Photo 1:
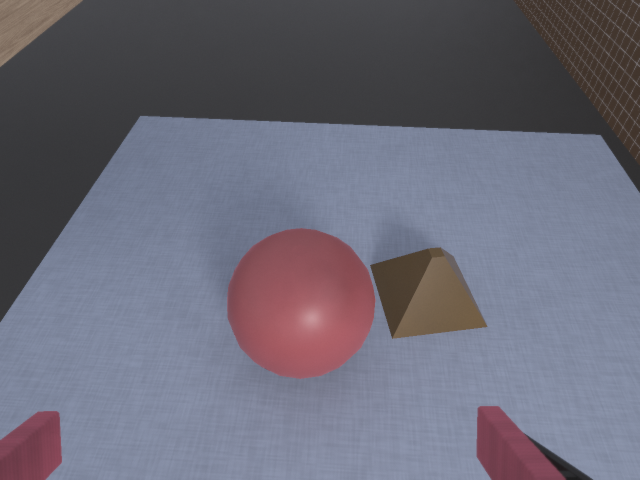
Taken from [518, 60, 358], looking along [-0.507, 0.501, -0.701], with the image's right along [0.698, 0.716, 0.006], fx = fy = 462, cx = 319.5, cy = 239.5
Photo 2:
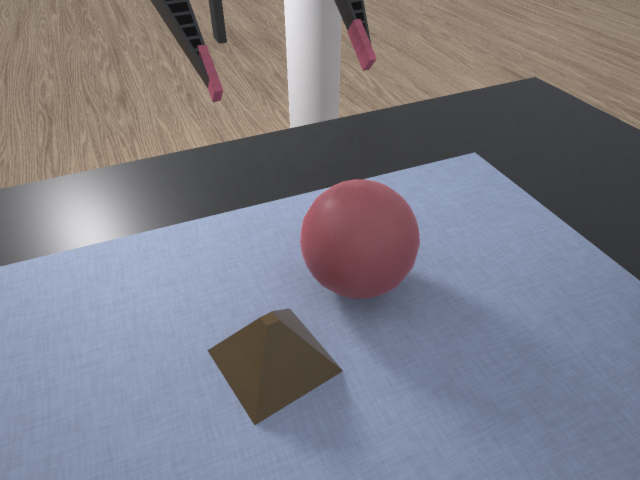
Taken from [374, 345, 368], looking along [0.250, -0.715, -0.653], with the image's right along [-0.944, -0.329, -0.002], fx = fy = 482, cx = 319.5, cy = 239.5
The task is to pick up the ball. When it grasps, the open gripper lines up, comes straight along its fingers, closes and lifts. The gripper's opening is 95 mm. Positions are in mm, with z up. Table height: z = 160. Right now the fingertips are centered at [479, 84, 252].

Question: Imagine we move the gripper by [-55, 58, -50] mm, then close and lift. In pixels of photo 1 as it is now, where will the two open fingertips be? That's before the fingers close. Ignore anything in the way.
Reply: [189, 297] and [410, 295]

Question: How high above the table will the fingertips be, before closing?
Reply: 42 mm

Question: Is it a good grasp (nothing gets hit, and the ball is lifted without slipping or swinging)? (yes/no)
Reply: yes

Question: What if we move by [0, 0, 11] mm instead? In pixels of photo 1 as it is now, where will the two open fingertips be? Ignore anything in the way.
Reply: [41, 415] and [488, 409]

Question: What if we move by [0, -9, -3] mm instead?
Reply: [28, 470] and [451, 465]

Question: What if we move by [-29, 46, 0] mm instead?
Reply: [171, 264] and [475, 261]

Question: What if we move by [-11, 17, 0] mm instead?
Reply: [107, 360] and [473, 356]

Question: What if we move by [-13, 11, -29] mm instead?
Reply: [116, 419] and [434, 415]
